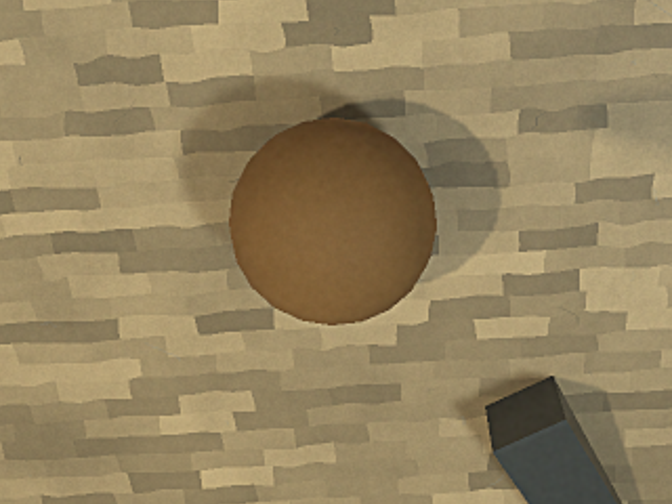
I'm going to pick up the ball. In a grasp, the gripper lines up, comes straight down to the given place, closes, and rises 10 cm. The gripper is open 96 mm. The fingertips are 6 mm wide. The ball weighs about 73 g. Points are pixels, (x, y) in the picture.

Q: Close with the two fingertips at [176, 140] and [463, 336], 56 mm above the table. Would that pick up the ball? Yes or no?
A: No
